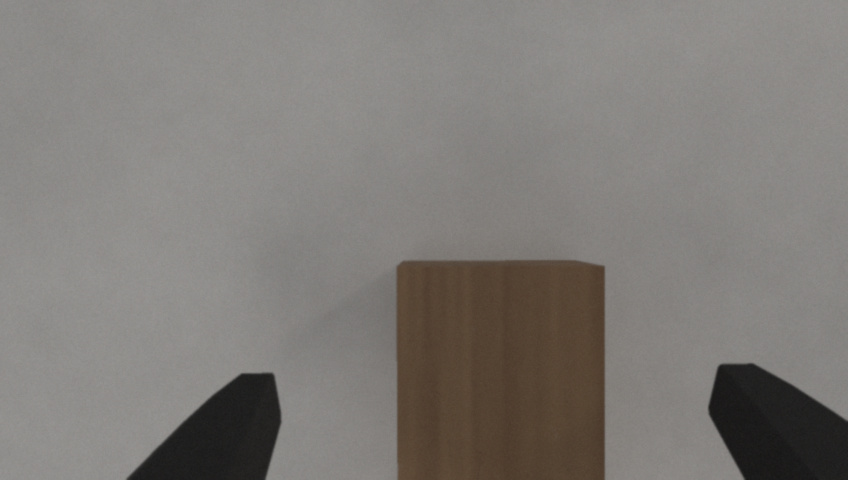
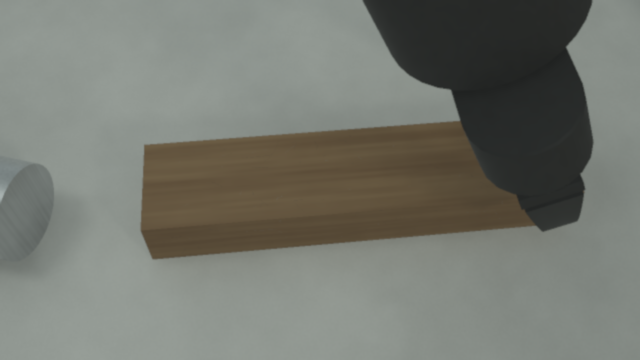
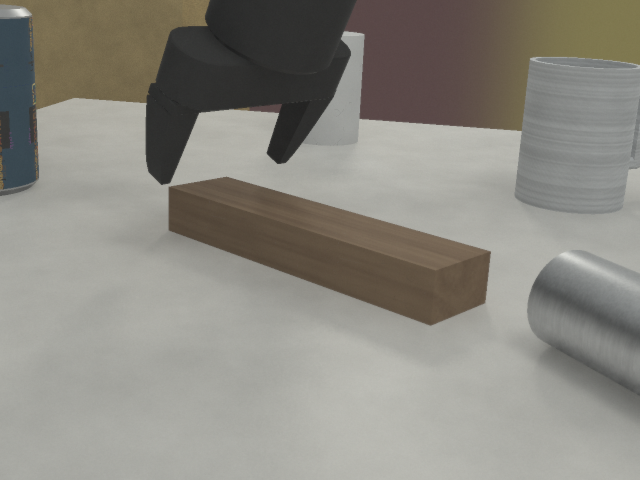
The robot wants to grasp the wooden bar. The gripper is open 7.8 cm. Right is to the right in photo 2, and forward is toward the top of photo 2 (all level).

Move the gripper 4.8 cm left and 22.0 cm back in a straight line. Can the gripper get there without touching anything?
No.
